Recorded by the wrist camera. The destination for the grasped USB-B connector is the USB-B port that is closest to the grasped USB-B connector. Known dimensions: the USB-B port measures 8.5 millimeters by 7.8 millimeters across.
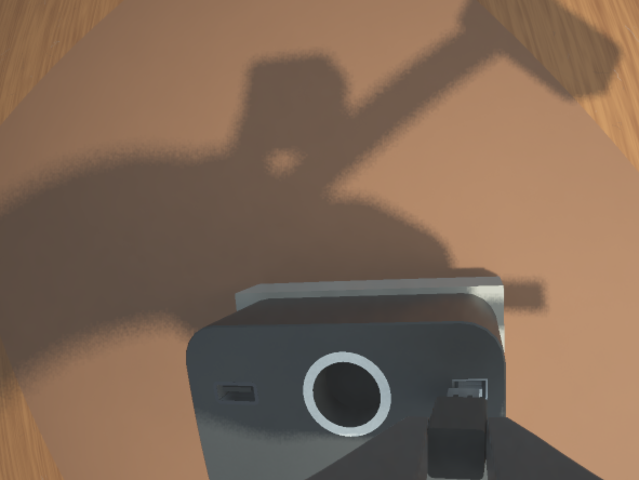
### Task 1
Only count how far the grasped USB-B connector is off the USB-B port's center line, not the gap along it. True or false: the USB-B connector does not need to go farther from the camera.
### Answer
True
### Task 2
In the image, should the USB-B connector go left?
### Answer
No
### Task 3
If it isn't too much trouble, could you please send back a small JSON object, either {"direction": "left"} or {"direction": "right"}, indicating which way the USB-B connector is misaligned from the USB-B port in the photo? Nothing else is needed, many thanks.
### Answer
{"direction": "left"}
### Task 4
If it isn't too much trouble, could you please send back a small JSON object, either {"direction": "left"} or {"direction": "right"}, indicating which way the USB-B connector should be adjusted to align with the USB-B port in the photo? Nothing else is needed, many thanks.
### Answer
{"direction": "right"}
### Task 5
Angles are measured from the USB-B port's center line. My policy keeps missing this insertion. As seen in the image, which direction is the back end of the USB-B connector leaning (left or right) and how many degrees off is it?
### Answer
Left, 2 degrees
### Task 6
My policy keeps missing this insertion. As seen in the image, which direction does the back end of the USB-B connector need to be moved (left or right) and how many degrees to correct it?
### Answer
Right, 2 degrees
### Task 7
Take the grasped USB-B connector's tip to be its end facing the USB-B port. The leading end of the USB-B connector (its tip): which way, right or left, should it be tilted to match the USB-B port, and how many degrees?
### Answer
Left, 2°
